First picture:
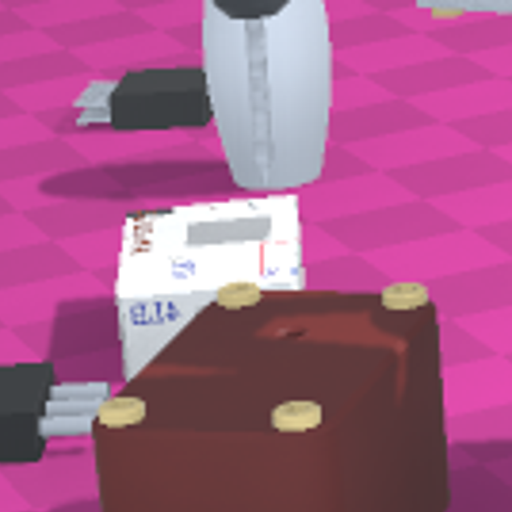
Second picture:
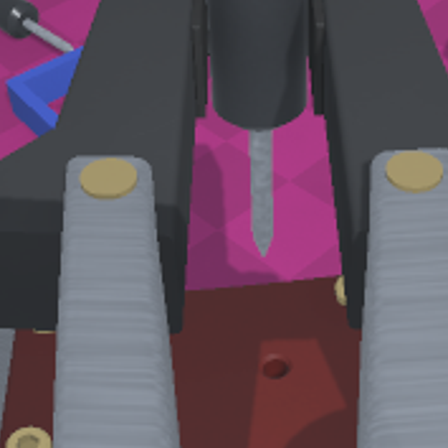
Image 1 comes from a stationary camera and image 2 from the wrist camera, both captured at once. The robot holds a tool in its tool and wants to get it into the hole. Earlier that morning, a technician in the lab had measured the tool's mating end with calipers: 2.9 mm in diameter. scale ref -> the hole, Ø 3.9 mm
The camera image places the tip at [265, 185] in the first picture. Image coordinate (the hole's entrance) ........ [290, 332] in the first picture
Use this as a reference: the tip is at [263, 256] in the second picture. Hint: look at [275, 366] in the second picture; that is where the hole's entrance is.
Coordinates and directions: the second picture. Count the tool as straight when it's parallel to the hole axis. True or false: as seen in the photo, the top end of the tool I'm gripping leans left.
False
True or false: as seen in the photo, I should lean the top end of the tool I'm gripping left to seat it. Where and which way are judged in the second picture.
True
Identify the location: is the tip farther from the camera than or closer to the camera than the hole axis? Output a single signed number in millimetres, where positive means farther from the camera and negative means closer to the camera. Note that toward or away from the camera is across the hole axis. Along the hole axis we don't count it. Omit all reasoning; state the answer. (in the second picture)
2.0
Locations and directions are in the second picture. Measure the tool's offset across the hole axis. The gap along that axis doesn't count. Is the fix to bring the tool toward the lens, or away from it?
Toward the lens, 2.0 mm.
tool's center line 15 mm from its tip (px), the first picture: [258, 86]
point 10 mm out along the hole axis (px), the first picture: [285, 270]
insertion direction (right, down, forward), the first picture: [0.13, 0.88, 0.45]
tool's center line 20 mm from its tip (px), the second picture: [260, 148]
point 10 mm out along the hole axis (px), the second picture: [270, 326]
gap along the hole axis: 23.4 mm
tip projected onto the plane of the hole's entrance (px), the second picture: [274, 356]
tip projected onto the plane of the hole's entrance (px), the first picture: [279, 332]
